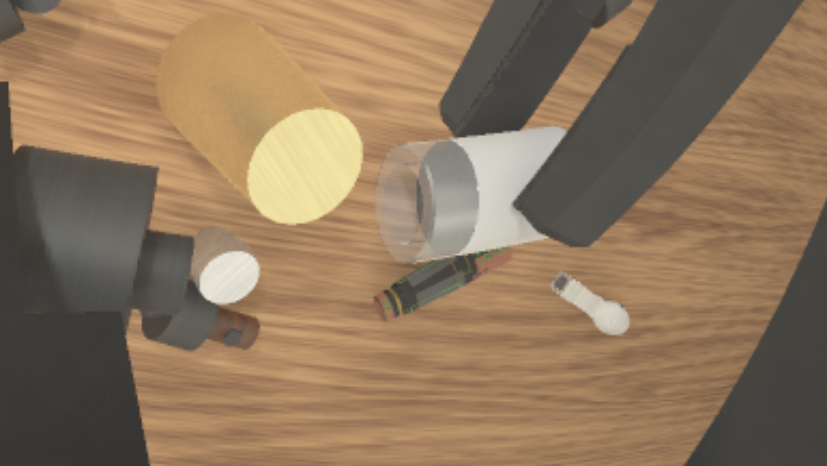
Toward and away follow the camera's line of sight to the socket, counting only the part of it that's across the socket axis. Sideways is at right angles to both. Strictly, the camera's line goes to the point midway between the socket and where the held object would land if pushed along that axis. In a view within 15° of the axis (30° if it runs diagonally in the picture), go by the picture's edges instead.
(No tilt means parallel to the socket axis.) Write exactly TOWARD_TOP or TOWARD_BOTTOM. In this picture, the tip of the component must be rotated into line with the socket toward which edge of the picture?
TOWARD_TOP

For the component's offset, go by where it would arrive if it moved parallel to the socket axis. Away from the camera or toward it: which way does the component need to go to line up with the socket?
toward

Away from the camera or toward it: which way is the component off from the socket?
away

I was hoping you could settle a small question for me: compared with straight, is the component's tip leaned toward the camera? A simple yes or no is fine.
Yes

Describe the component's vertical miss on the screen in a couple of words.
Too far down

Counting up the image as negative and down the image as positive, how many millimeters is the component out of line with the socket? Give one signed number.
+7.1 mm
